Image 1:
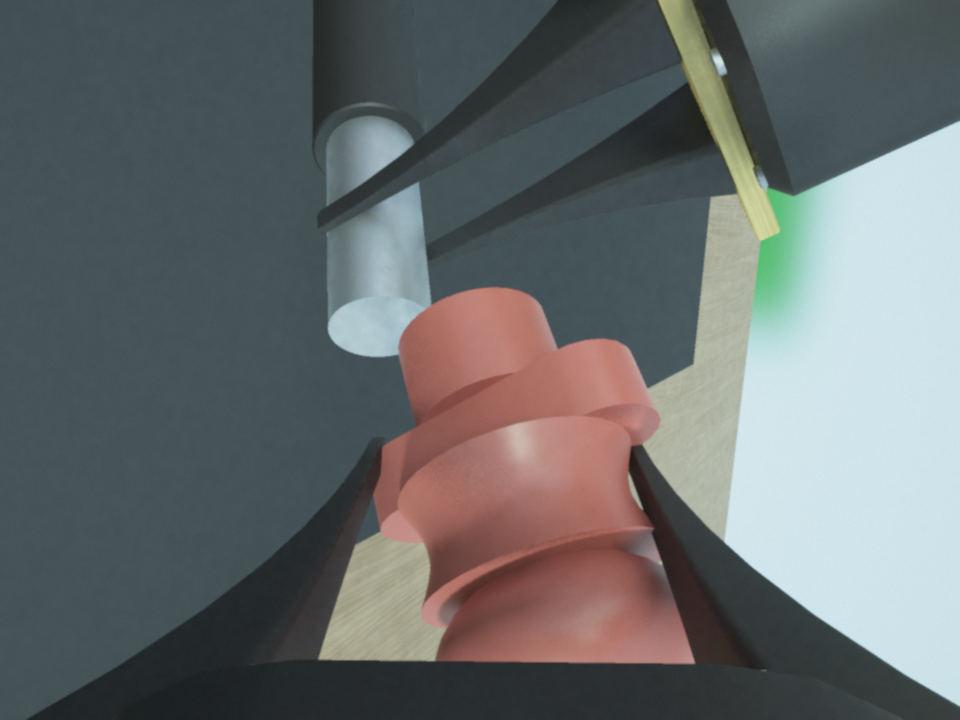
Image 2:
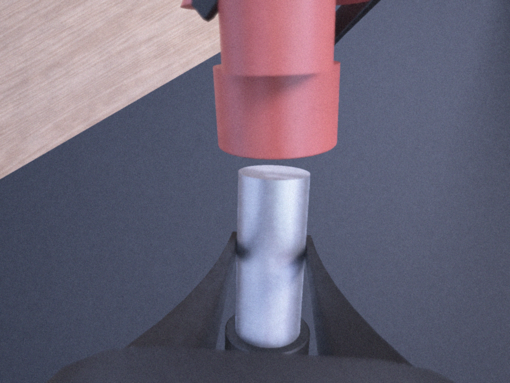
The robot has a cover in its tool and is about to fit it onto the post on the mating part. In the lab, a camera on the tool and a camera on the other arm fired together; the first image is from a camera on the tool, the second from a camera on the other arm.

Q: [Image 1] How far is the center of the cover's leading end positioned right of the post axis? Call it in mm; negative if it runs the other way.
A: 19.8
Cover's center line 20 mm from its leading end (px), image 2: [275, 65]
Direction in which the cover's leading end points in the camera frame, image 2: [0.04, 0.93, 0.37]
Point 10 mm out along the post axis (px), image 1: [383, 364]
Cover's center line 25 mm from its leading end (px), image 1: [503, 438]
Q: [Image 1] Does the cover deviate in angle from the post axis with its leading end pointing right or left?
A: Left
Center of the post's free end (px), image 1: [381, 328]
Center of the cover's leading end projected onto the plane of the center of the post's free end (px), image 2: [275, 189]
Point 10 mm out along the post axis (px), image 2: [275, 142]
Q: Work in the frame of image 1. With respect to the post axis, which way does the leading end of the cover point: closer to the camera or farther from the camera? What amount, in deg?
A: 1° farther
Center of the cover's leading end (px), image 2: [277, 142]
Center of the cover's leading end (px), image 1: [471, 336]
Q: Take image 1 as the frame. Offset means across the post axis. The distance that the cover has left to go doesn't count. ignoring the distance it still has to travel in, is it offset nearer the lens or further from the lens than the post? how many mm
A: nearer the lens, 12.5 mm
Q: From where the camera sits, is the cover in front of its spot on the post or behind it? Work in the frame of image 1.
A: in front
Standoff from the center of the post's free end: 13.1 mm
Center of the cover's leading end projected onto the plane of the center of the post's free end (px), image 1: [465, 287]
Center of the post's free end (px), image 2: [274, 172]
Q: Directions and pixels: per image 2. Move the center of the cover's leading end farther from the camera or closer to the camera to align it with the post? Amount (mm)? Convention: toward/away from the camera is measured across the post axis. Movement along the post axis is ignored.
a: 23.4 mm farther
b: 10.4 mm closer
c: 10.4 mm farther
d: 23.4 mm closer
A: a
